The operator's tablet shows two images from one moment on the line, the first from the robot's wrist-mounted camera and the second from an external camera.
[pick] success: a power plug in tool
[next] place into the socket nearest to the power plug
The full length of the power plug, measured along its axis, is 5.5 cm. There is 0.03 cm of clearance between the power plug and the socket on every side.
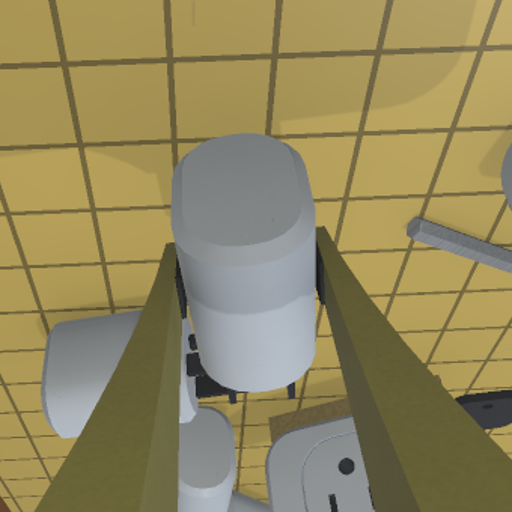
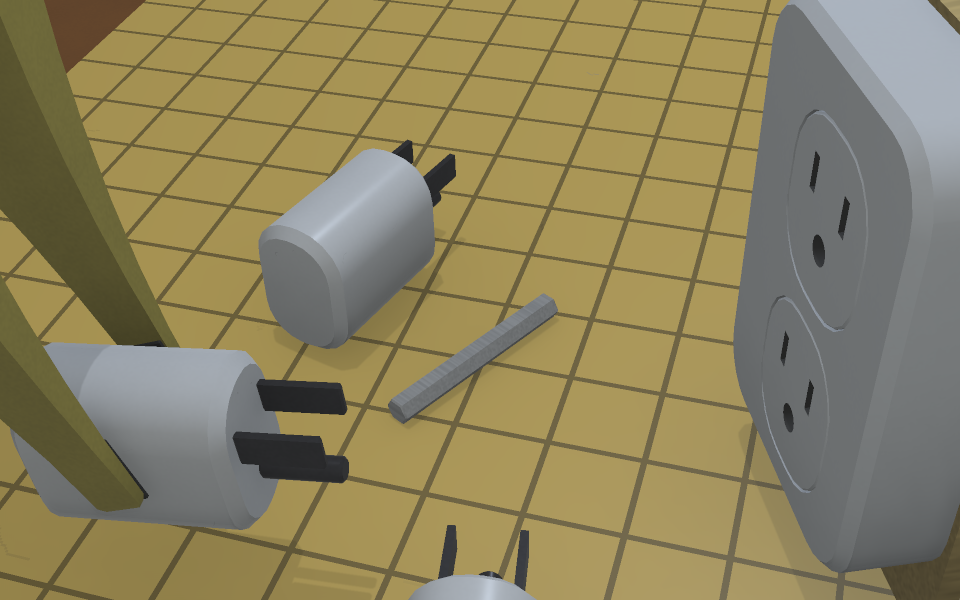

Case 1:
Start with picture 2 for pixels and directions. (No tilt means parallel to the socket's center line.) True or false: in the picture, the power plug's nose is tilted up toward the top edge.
False

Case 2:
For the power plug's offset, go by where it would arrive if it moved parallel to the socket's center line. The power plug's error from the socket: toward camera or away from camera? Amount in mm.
Away from camera, 1.1 mm.

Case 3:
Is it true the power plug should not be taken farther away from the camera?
Yes

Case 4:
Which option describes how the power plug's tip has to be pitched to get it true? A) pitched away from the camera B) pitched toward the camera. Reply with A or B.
A
